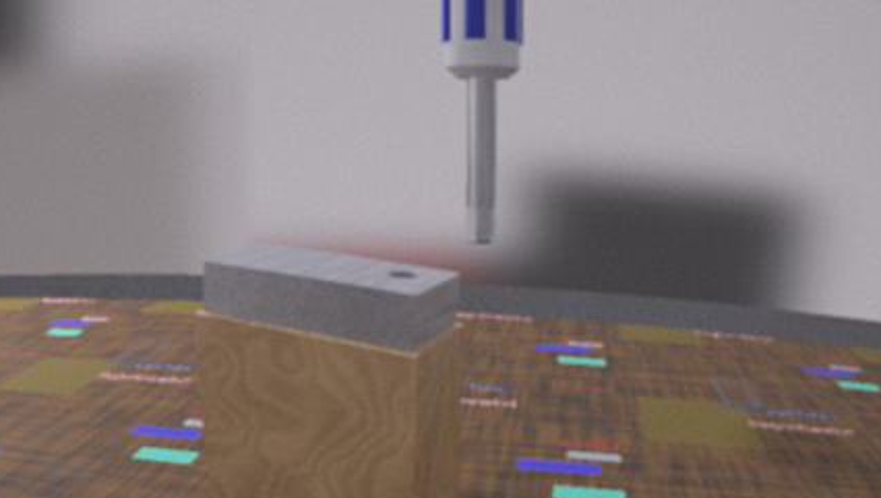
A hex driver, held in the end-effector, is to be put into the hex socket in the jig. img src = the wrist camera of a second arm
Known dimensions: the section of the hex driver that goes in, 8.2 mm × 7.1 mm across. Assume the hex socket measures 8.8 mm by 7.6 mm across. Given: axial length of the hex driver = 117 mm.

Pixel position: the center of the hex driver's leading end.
(480, 242)
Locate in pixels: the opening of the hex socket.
(402, 274)
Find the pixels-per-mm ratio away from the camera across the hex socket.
0.8
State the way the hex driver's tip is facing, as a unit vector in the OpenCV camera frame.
[0.00, 0.93, 0.37]
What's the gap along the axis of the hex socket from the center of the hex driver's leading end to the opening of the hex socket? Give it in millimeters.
11 mm
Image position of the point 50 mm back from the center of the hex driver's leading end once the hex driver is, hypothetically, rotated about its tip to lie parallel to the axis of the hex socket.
(497, 67)
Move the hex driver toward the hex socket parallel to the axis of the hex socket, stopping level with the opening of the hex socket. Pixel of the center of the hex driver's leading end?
(476, 277)
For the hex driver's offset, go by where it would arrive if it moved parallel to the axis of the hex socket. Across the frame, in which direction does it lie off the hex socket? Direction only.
right
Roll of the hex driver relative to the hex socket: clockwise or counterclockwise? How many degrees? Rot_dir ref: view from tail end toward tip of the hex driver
Hard to tell from this view: probably between 6.0° clockwise and 28.0° counterclockwise. I'd look again from closer, or from another side.
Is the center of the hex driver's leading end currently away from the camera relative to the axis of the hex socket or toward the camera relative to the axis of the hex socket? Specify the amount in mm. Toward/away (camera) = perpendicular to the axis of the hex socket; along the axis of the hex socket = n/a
Unclear from this view: somewhere between 5 mm toward and 6 mm away. A closer look or another angle would help.
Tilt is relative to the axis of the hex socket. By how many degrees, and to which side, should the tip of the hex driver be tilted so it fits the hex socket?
4.8° to the left
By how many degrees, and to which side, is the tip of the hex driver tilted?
4.8° to the right
